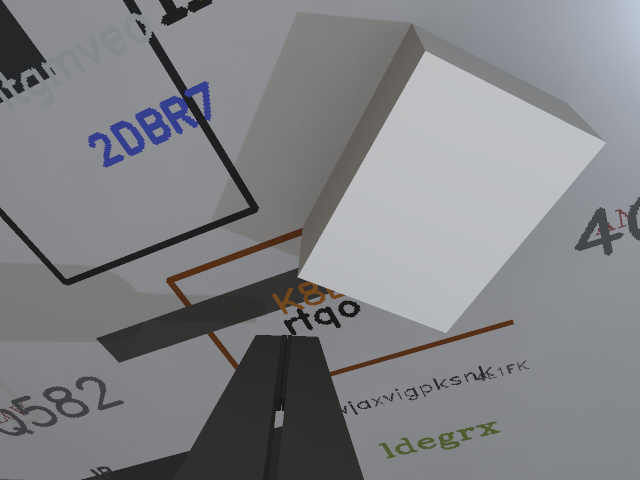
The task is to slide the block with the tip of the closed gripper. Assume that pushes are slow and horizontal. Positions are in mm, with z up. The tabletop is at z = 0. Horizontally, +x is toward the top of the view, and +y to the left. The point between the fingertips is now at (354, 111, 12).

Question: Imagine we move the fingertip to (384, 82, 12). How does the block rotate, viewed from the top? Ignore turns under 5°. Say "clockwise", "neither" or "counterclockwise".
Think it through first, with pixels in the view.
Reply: The push goes from (287, 341) to (411, 250).
In the view, it goes mostly right.
The center of mass is at (430, 191). Projected to the push's height, it's at (432, 197).
The push's line passes below the center of mass.
Pushing right, below the center of mass, turns it counterclockwise.
Answer: counterclockwise
